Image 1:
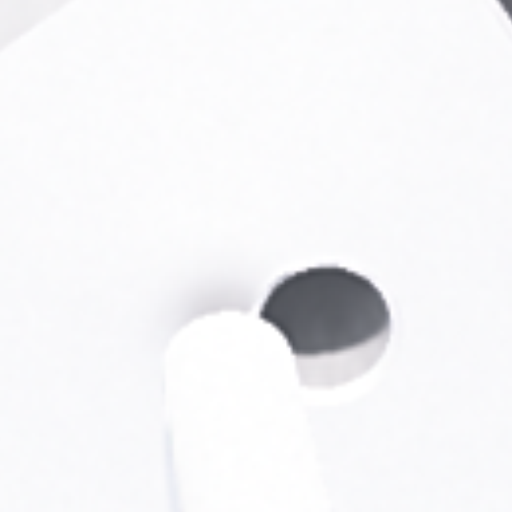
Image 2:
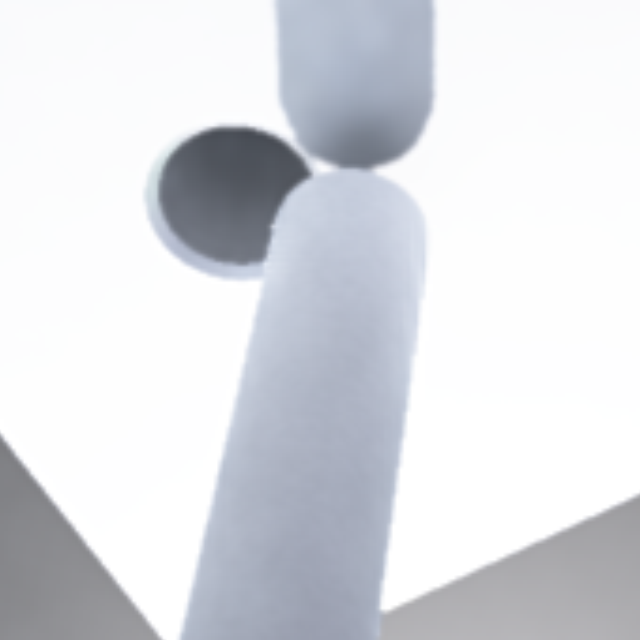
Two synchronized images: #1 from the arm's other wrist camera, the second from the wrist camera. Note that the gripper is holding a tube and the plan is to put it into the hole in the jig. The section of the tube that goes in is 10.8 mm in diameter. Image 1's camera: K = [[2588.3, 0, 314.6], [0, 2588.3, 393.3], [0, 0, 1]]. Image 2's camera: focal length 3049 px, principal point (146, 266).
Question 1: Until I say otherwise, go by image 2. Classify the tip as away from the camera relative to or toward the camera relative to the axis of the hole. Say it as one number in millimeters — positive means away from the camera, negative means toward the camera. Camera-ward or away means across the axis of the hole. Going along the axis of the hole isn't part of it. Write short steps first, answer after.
Image 2: tip at (353, 232), hole at (235, 201)
Image 1: tip at (226, 368), hole at (325, 333)
Let g be the gap along the axis, d the offset away from image 2's camera, and s the offset to the right in image 2
s ≈ 8.4 mm
In image 2 it looks 0.4 mm out along the axis: 0.49 g + 0.87 d - 0.03 s = 0.4
In image 1 it looks 0.5 mm out along the axis: 0.42 g - 0.84 d - 0.34 s = 0.5
Solving: g = 4.5 mm, d = -1.8 mm
Answer: -1.8
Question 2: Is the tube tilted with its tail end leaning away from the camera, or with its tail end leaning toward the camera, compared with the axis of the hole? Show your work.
If it were straight, the tube would be seen about 30° from end-on
It's seen about 27° from end-on
Its tail end leans 30 - 27 = 3° toward the camera, so its tip points away from the camera
Answer: toward
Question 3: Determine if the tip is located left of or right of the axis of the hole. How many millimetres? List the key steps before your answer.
Tip at (353, 232), hole at (235, 201)
Gap along the axis ≈ 4.5 mm
Pushed straight in, it lands at (358, 201)
Its miss has a component of 120.1 px right
Scale that way ≈ 14.32 px/mm
Offset = 120.1 / 14.32 = 8.4 mm
Answer: 8.4 mm right
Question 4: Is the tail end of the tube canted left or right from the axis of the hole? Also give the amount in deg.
1° left
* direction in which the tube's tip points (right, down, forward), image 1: [-0.12, -0.46, 0.88]
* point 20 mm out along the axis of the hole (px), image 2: (202, 349)
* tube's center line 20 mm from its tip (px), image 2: (326, 376)
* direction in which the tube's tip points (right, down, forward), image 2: [0.14, -0.46, 0.87]
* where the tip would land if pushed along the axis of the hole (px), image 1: (221, 345)
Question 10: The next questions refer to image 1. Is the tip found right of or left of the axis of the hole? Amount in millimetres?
8.5 mm left
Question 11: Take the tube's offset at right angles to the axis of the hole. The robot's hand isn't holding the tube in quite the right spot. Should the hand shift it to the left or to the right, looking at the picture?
It should shift it to the right.
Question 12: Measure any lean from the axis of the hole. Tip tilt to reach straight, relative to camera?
2° away from the camera.
